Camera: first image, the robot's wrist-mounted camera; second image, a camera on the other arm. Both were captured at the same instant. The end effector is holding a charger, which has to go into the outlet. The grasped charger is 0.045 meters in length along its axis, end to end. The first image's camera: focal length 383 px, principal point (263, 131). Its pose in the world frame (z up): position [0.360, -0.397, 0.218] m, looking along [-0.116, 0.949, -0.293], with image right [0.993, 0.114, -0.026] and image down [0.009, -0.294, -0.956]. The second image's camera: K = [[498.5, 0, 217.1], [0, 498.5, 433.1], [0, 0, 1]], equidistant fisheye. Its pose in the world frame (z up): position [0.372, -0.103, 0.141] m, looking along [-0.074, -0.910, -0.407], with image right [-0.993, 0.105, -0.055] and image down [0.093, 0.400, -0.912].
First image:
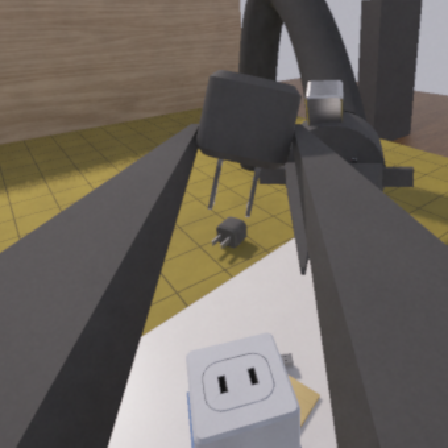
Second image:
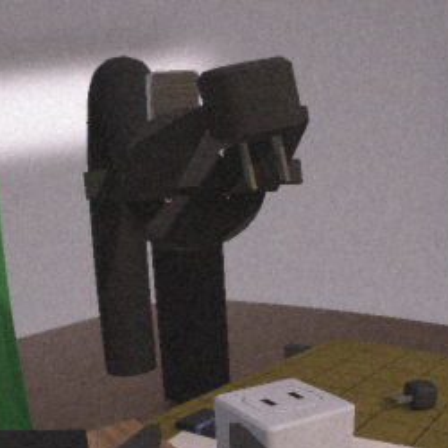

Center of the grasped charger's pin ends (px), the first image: (229, 211)
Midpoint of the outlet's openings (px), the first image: (238, 380)
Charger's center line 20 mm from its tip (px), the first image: (241, 153)
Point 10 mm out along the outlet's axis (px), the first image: (236, 361)
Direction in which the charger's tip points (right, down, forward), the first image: [-0.21, 0.98, 0.06]
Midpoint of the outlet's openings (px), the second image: (282, 398)
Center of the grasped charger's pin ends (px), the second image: (268, 183)
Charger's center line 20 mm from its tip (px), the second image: (257, 131)
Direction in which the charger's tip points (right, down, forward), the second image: [0.23, 0.74, 0.63]
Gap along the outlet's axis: 80.7 mm
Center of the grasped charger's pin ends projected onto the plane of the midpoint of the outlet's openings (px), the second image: (275, 394)
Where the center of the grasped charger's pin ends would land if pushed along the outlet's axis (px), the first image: (239, 392)

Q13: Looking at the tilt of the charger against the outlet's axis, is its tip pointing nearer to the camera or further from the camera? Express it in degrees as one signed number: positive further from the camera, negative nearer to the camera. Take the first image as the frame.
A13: -11.7

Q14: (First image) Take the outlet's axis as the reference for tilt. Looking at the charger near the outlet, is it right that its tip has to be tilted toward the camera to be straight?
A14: No

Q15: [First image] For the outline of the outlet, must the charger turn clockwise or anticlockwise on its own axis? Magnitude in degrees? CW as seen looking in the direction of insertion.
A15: 15.4 degrees anticlockwise

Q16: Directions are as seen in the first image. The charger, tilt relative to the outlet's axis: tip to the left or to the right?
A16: Left

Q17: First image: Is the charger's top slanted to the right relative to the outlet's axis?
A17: Yes

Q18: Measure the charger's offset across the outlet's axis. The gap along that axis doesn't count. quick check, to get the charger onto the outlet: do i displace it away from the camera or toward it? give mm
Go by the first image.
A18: away from the camera, 5.5 mm

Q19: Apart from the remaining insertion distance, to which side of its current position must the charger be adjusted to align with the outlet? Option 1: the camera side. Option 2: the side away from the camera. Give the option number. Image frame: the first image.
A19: 2
